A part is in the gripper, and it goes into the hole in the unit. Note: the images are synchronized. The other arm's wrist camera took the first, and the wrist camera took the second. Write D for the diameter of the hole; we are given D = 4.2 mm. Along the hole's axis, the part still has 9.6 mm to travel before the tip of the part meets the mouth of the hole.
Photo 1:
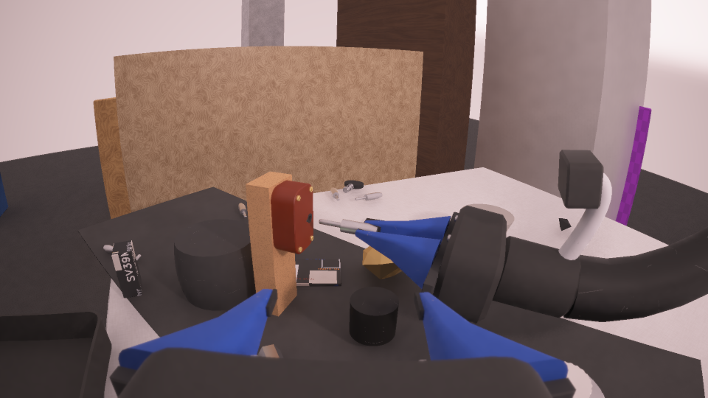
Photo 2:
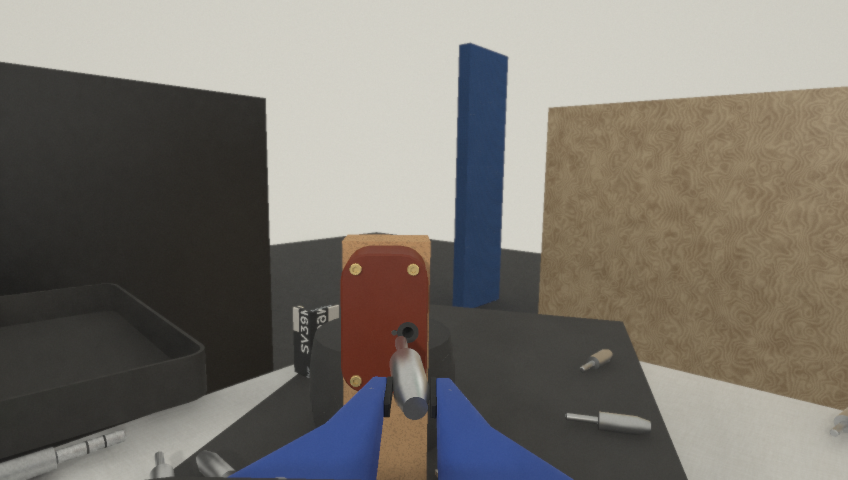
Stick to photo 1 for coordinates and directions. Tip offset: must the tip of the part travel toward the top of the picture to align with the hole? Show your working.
Tip at [319, 221], hole at [309, 218]
Gap along the axis ≈ 9.6 mm
Pushed straight in, it lands at [308, 219]
Its miss has a component of 1.2 px toward the bottom of the picture
Scale that way ≈ 1.29 px/mm
Offset = 1.2 / 1.29 = 0.9 mm
Final answer: yes
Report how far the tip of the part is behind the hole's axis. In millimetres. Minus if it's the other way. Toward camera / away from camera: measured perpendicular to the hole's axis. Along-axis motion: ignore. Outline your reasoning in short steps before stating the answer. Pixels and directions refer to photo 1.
Photo 1: tip at [319, 221], hole at [309, 218]
Photo 2: tip at [400, 340], hole at [407, 332]
Let g be the gap along the axis, d the offset away from photo 1's camera, and s the offset downward in photo 1
s ≈ 0.9 mm
In photo 1 it looks 7.7 mm out along the axis: 0.91 g + 0.41 d = 7.7
In photo 2 it looks -2.6 mm across the axis (right is positive): 0.87 d - 0.49 s = -2.6
Solving: g = 9.6 mm, d = -2.5 mm
Final answer: -2.5
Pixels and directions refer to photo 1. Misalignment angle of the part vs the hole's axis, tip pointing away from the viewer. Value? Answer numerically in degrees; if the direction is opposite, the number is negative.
-6
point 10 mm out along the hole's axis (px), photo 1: [321, 220]
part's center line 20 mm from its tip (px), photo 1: [344, 225]
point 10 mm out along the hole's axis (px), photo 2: [408, 342]
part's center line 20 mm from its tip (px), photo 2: [406, 366]
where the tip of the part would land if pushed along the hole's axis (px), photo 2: [400, 331]
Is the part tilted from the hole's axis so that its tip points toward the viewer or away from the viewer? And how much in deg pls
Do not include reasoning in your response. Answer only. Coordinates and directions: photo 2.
toward, 3°
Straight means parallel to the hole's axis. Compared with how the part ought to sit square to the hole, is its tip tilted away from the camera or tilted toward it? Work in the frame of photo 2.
Toward it
